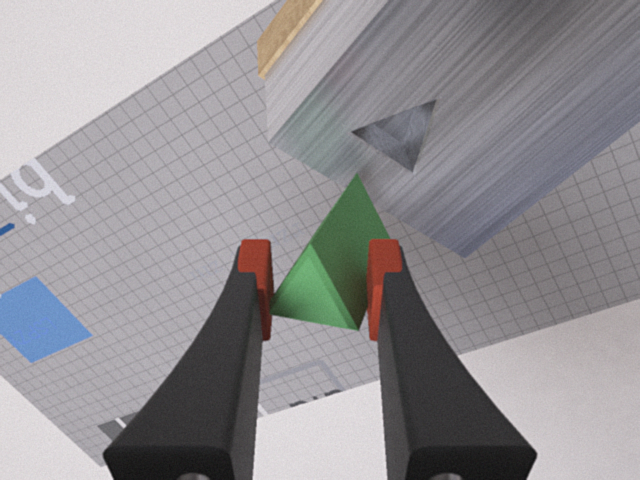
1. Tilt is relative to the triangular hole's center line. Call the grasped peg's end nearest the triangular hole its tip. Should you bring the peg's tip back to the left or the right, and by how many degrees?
The left, 15°
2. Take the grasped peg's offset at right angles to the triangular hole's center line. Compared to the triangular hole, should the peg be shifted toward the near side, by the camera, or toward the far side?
Toward the near side, 12.8 mm.
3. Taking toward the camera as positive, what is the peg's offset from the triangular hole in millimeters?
-12.8 mm
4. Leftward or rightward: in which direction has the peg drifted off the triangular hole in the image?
Leftward
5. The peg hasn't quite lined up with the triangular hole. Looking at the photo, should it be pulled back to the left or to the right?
It should be pulled back to the right.
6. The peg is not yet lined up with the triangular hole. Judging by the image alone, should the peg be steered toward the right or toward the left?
Toward the right
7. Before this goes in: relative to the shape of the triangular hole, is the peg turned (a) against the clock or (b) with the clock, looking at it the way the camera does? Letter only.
a
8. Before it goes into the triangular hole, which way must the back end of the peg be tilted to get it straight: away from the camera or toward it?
The back end must be tilted 23° away from the camera.
